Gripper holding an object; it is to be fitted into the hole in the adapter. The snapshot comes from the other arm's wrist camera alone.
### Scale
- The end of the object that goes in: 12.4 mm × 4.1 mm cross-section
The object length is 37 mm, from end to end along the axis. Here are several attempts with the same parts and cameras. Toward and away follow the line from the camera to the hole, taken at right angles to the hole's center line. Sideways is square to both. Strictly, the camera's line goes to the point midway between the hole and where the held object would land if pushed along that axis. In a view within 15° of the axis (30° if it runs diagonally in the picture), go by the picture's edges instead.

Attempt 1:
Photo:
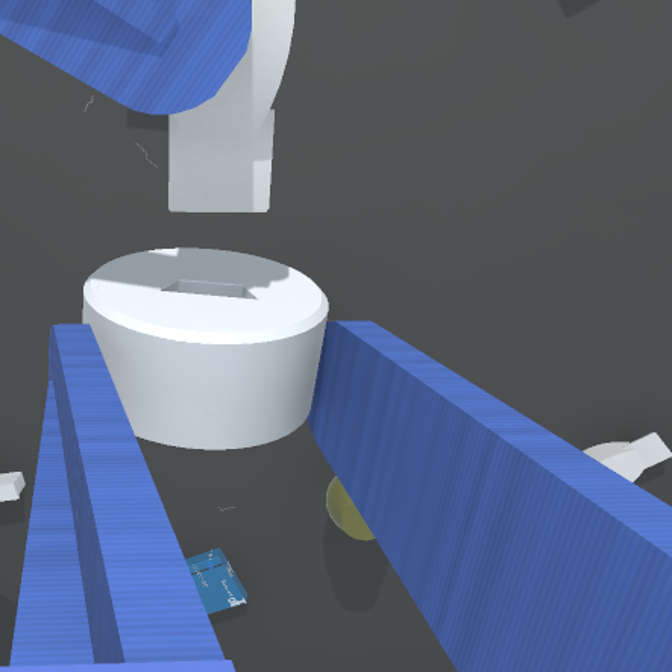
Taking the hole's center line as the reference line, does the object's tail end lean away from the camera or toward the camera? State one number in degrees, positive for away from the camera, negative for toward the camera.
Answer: 3

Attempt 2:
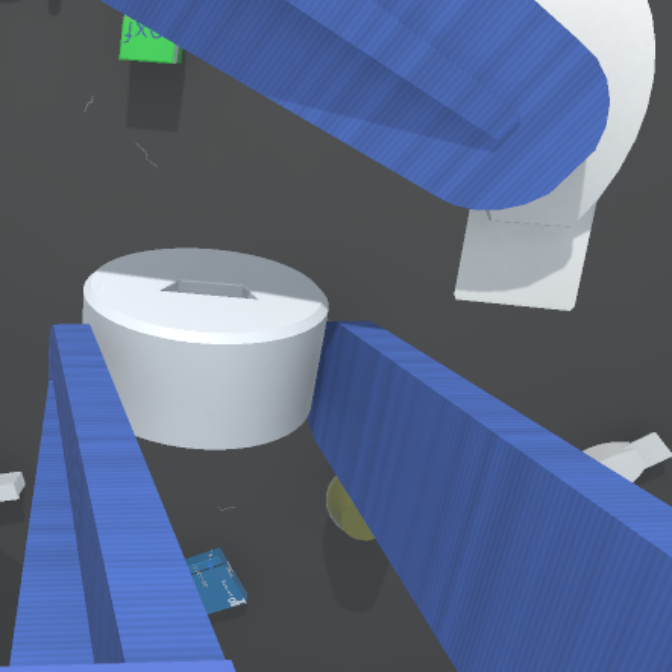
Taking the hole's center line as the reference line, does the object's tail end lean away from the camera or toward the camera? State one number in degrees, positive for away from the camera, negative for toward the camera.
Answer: 18

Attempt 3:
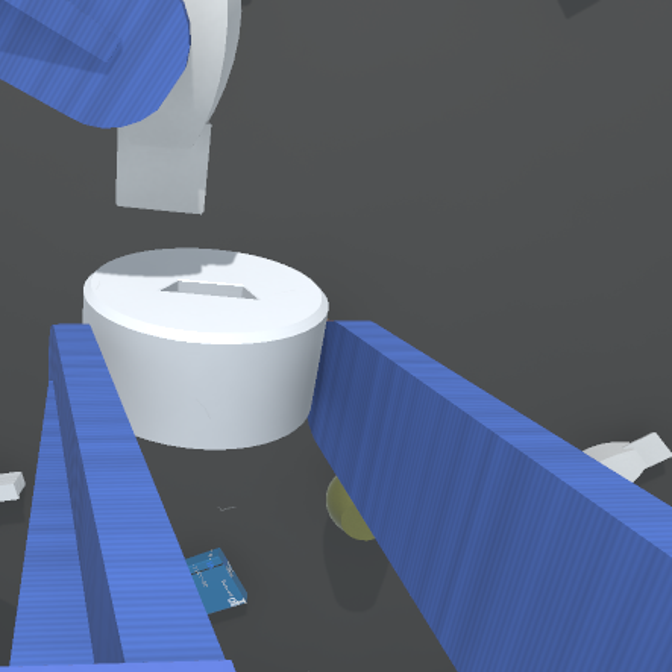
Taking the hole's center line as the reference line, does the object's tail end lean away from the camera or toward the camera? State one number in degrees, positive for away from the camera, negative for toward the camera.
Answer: -5

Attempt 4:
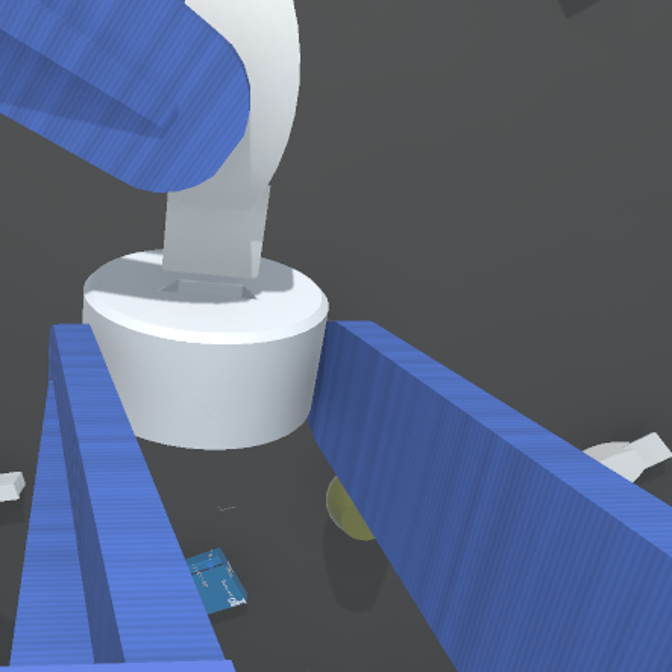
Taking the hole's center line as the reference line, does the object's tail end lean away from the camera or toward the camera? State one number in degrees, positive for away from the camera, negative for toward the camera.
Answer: 0

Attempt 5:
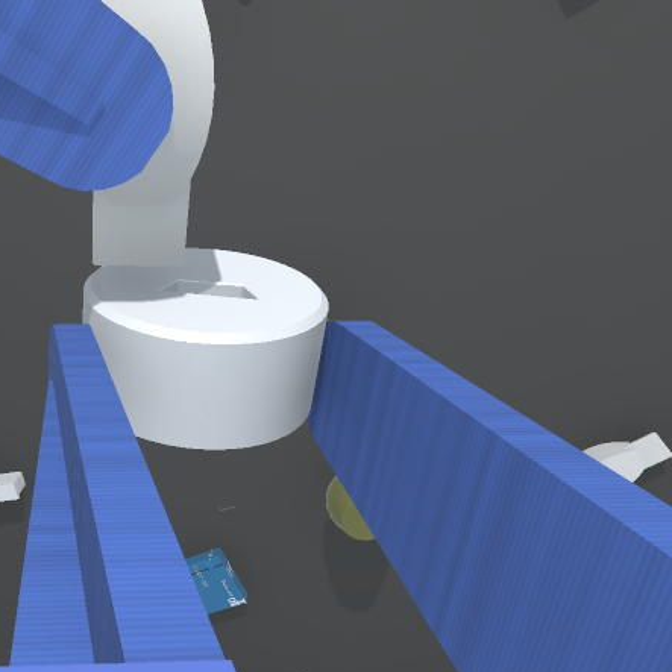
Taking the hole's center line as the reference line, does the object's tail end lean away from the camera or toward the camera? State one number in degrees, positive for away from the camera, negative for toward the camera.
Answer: -6

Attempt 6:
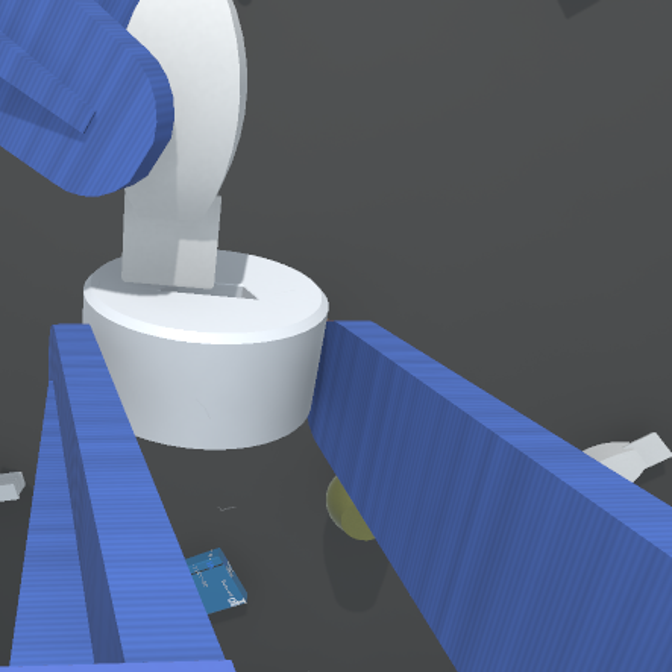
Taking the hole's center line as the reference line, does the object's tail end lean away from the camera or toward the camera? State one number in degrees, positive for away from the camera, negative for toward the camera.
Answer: 4

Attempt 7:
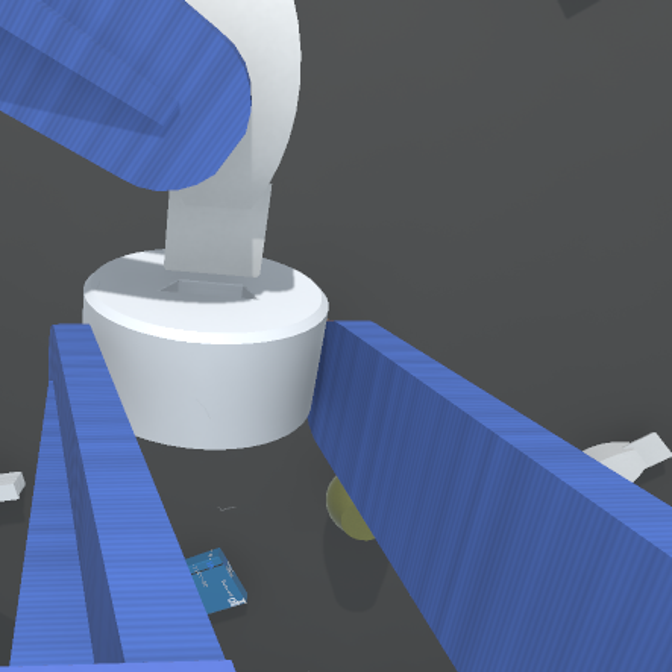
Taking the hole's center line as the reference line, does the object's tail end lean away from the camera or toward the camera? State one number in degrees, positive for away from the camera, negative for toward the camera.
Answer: 0

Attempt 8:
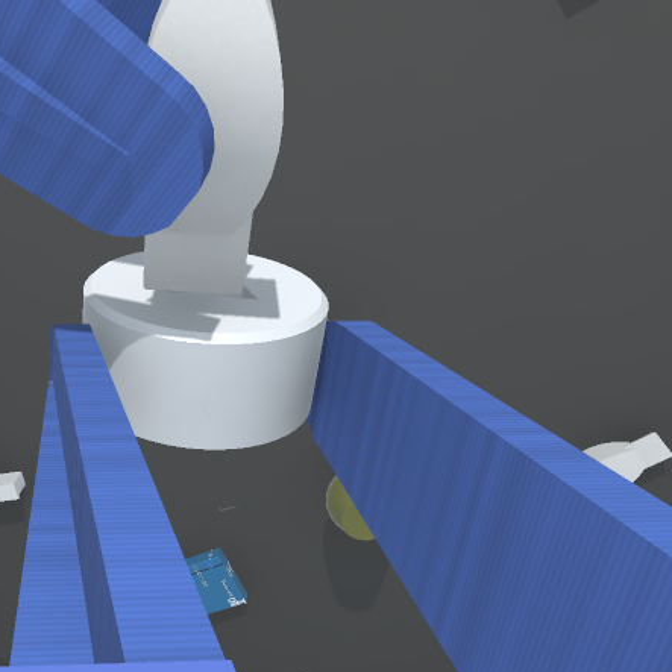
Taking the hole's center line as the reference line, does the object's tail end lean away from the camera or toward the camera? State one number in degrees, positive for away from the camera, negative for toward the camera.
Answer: -14
